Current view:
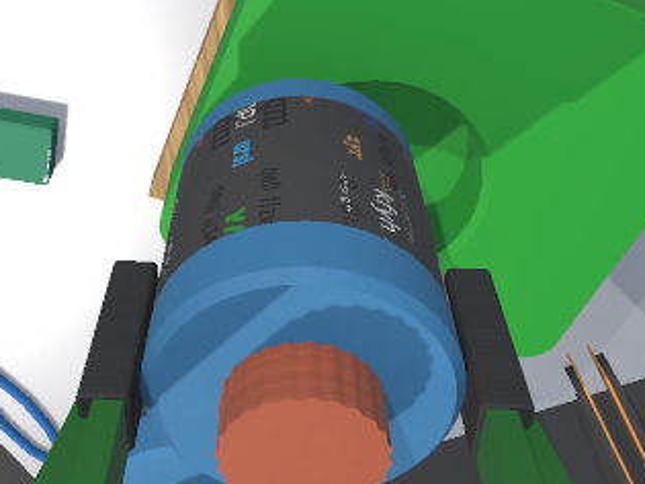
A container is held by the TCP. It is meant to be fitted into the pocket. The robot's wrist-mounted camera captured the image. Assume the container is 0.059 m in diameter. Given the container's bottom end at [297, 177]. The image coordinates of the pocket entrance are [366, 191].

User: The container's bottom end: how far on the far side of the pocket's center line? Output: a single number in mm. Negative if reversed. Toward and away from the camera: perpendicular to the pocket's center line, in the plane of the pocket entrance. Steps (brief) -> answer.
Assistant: Leading end at [297, 177], pocket at [366, 191]
Gap along the axis ≈ 1.0 mm
Pushed straight in, it lands at [297, 175]
Its miss has a component of 22.0 px toward the camera
Scale that way ≈ 3.23 px/mm
Offset = 22.0 / 3.23 = 6.8 mm
So: -6.8
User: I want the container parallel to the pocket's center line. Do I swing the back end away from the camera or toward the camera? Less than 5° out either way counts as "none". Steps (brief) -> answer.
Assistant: If it were straight, the container would be seen about 33° from end-on
It's seen about 34° from end-on
Its back end leans 34 - 33 = 1° away from the camera, so its leading end points toward the camera
So: none
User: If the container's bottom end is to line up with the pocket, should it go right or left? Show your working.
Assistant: Leading end at [297, 177], pocket at [366, 191]
Gap along the axis ≈ 1.0 mm
Pushed straight in, it lands at [297, 175]
Its miss has a component of 67.2 px left
Scale that way ≈ 3.88 px/mm
Offset = 67.2 / 3.88 = 17.3 mm
So: right
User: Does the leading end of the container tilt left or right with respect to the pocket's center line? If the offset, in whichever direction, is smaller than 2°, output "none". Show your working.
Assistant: Leading end at [297, 177]
50 mm back along its center line: [300, 315]
If it were straight, that would be at [301, 313]
The difference has a component of 0.8 px left
At about 4.93 px/mm, that's 0.8 / 4.93 = 0.2 mm
Its back end leans asin(0.2 / 50) = 0° that way
So: none
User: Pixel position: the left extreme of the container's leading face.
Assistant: [192, 186]
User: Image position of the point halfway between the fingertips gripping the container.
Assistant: [300, 290]
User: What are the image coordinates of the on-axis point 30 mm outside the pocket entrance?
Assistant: [378, 266]
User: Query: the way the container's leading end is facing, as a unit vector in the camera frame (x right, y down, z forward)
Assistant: [0.02, -0.50, 0.87]
